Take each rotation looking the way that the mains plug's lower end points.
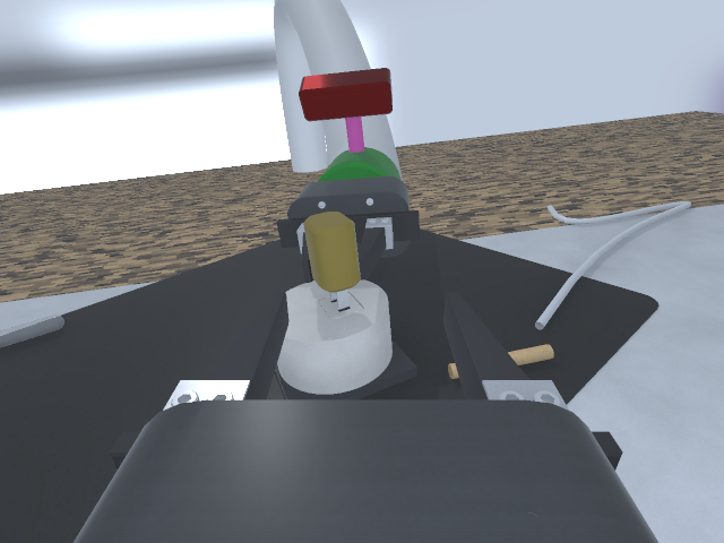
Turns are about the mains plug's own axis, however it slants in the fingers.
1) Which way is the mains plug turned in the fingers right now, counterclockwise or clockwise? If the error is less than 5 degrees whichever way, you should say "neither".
counterclockwise
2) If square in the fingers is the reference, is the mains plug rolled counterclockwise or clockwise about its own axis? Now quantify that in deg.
counterclockwise, 29 degrees
